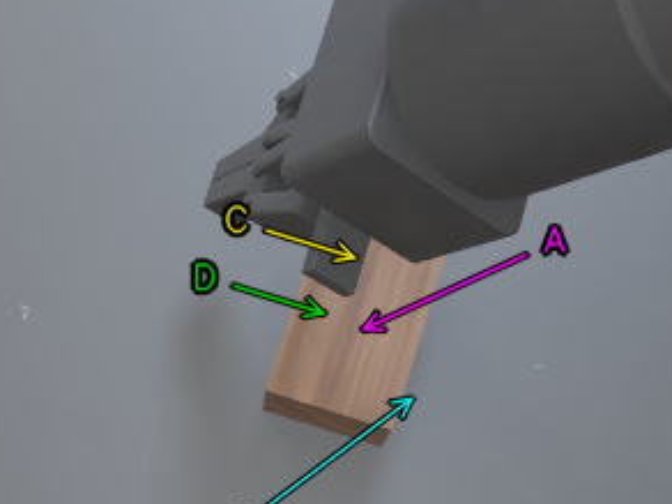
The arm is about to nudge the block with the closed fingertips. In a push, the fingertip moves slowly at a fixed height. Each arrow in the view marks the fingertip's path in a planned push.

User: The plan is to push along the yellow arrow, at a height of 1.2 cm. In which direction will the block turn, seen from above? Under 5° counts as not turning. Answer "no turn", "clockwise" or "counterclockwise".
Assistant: clockwise
